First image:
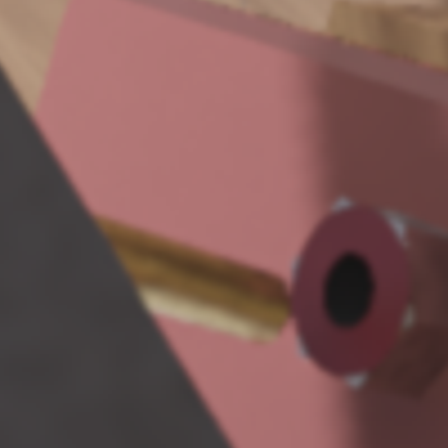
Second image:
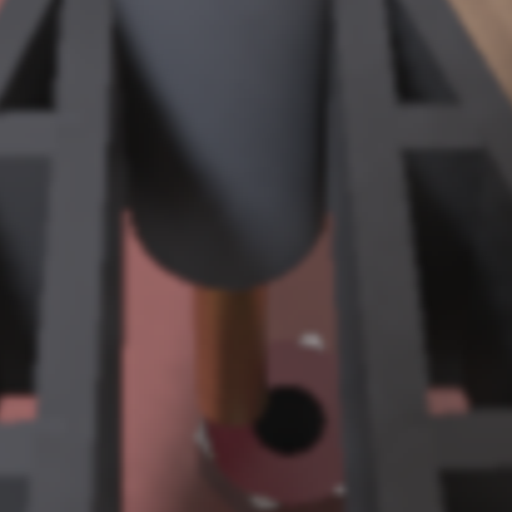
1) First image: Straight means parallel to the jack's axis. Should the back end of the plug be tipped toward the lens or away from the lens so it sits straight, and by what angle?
Toward the lens, 4°
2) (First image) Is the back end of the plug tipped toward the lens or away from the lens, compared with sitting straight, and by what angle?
Away from the lens, 4°
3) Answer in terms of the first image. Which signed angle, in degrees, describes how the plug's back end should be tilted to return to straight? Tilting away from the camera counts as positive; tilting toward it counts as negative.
-4°
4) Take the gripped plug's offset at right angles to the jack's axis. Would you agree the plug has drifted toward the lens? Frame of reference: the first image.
No
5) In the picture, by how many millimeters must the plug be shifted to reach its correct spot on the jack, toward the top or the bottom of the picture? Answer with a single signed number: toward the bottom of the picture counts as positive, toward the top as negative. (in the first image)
-2 mm
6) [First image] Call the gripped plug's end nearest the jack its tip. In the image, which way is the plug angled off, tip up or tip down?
Tip down
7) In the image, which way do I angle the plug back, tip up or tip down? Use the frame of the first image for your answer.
Tip up
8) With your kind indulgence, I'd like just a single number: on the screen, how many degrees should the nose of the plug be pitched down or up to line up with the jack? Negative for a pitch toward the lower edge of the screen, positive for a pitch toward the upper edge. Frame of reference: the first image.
+5°
